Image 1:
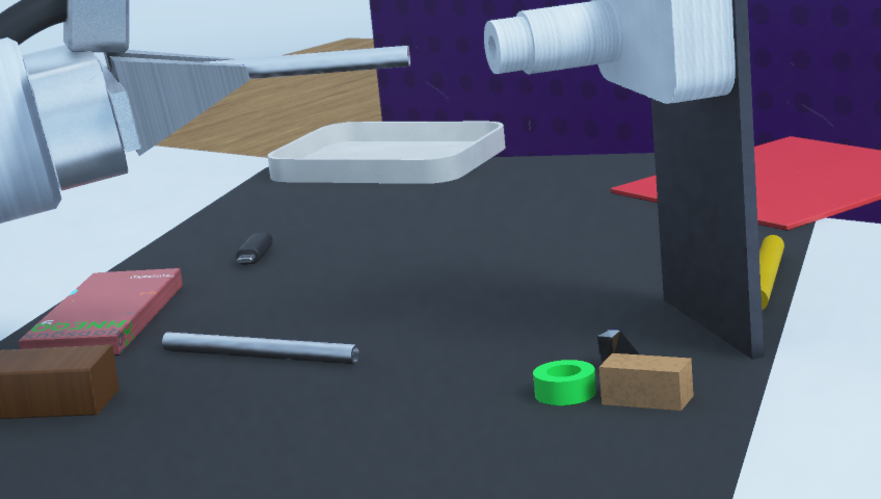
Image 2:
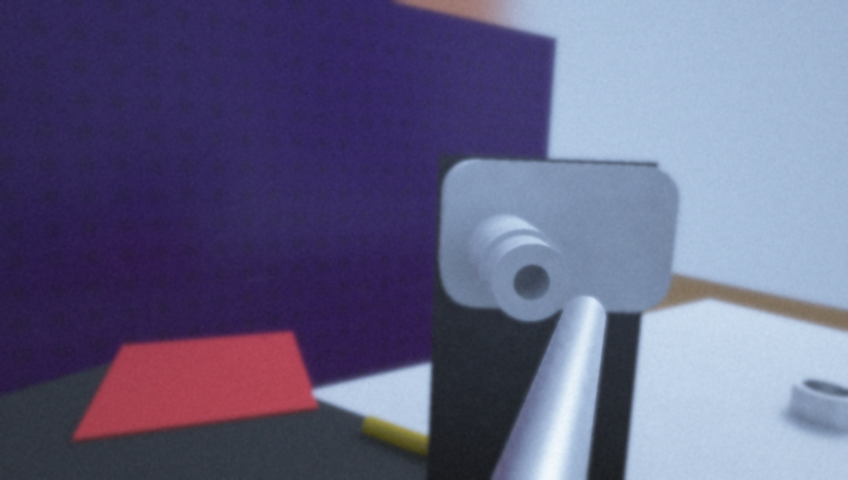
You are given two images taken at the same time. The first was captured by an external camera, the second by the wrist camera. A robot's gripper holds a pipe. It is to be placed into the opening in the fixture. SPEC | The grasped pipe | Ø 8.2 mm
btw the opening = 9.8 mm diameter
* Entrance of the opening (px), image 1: [492, 47]
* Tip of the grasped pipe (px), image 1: [408, 55]
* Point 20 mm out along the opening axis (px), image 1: [444, 54]
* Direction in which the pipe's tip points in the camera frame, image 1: [0.99, -0.07, -0.11]
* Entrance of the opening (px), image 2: [531, 282]
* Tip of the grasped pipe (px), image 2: [584, 316]
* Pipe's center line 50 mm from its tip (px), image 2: [551, 436]
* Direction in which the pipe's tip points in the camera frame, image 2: [0.36, -0.13, 0.92]
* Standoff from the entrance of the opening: 35 mm
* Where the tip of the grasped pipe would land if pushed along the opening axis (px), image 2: [543, 276]
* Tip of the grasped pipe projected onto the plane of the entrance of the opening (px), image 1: [494, 43]

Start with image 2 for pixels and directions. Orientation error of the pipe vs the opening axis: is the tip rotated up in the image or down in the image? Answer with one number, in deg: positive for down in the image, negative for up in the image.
1

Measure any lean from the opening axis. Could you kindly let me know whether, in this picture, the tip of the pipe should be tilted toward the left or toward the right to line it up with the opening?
The tip should be tilted toward the left.

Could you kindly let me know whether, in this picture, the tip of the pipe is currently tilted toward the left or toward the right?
The tip is tilted toward the right.

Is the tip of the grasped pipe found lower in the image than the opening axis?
No

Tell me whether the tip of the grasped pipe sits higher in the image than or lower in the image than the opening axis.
Higher
